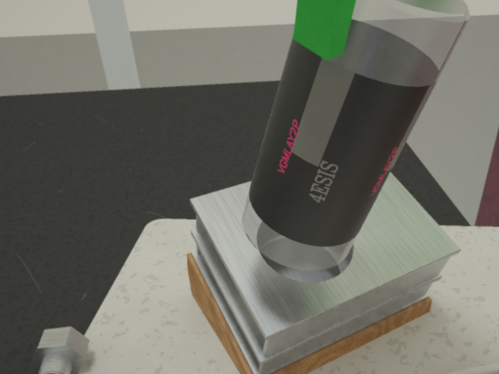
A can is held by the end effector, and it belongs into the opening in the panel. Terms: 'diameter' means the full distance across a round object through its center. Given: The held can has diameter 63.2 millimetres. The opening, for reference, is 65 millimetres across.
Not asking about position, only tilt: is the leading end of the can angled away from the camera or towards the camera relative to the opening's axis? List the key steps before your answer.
If it were straight, the can would be seen about 40° from end-on
It's seen about 50° from end-on
Its rear end leans 50 - 40 = 10° away from the camera, so its leading end points towards the camera
So: Towards
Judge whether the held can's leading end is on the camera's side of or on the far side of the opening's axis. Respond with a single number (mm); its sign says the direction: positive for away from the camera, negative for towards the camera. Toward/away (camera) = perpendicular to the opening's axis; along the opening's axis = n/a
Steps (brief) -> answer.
Leading end at (296, 230), opening at (305, 240)
Gap along the axis ≈ 39.1 mm
Pushed straight in, it lands at (286, 269)
Its miss has a component of 32.5 px towards the camera
Scale that way ≈ 1.24 px/mm
Offset = 32.5 / 1.24 = 26.2 mm
So: -26.2
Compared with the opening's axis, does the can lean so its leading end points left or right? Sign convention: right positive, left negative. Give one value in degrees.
-6
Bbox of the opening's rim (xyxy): [256, 204, 353, 282]
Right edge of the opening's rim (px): (353, 253)
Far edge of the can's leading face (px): (303, 199)
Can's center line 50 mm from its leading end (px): (324, 159)
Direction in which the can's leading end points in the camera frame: [-0.27, 0.72, 0.64]
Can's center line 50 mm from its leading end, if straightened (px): (311, 165)
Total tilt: 11°
